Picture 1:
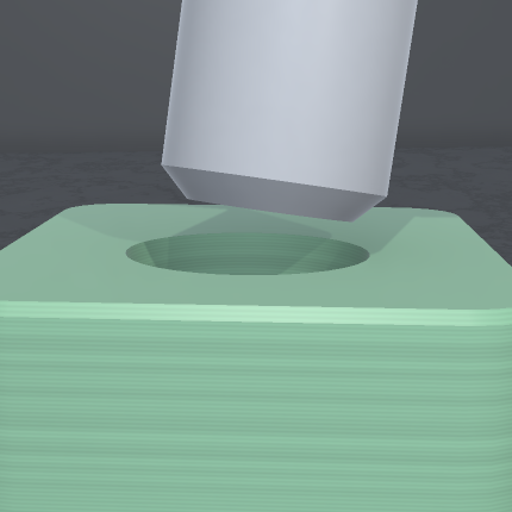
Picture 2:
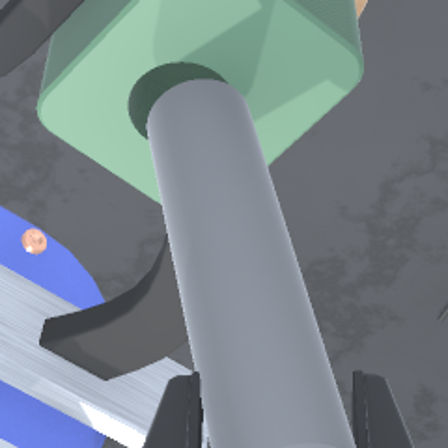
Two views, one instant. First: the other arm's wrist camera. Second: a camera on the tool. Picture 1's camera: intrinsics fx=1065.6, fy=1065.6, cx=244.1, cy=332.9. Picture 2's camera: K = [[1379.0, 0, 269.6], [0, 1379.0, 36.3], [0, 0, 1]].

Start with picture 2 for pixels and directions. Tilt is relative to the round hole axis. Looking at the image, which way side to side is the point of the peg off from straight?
Left
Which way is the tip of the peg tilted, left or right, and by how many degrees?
Left, 10 degrees
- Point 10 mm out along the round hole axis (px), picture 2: (179, 152)
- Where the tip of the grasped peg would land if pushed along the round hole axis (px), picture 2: (197, 105)
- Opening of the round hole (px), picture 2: (182, 107)
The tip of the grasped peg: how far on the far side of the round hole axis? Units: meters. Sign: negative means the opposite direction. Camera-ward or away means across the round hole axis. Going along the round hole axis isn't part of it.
-0.0005
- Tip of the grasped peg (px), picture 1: (270, 210)
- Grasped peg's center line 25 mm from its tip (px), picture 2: (228, 236)
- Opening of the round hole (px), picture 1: (247, 251)
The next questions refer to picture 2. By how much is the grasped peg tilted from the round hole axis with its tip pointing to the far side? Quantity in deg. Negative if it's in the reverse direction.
1
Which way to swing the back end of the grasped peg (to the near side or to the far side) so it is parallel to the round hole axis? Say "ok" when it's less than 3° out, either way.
ok
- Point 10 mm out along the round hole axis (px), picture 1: (249, 80)
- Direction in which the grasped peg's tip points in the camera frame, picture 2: [-0.19, -0.52, 0.83]
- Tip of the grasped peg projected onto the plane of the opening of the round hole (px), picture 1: (269, 247)
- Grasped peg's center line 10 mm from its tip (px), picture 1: (293, 42)
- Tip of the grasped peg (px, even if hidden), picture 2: (196, 115)
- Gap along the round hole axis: 0.0023 m
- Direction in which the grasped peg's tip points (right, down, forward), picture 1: [-0.14, 0.98, 0.14]
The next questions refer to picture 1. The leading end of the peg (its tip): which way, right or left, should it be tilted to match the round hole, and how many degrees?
Right, 7°
